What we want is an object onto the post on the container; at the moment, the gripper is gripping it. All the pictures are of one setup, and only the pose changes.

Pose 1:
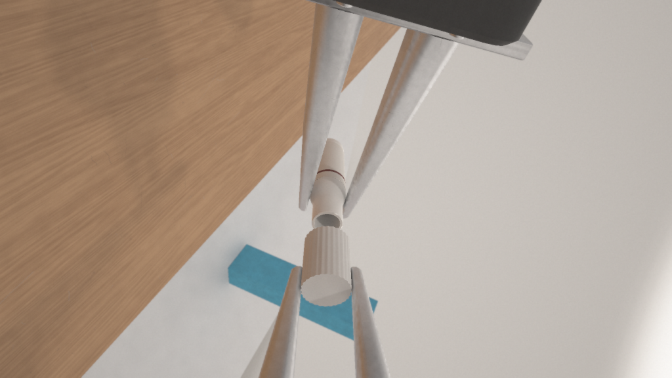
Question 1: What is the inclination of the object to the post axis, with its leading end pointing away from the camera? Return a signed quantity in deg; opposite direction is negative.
0
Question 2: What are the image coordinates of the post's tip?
(327, 223)

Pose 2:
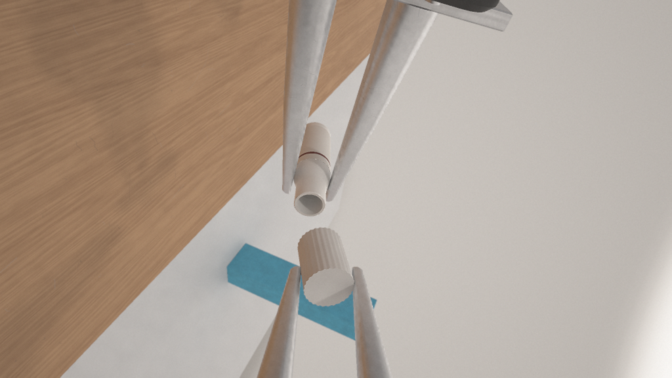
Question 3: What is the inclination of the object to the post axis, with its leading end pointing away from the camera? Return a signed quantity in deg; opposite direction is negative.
8
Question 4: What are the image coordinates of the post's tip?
(309, 204)

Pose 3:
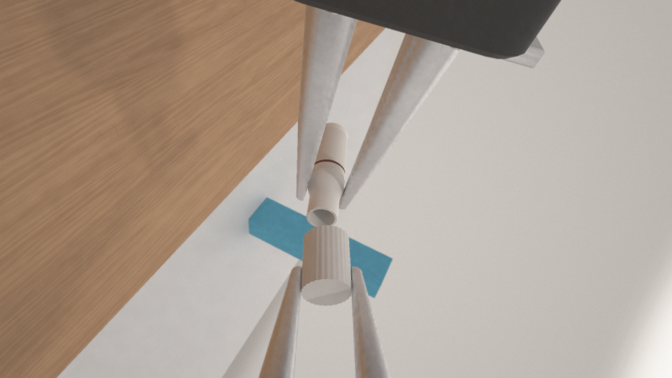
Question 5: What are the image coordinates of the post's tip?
(322, 218)
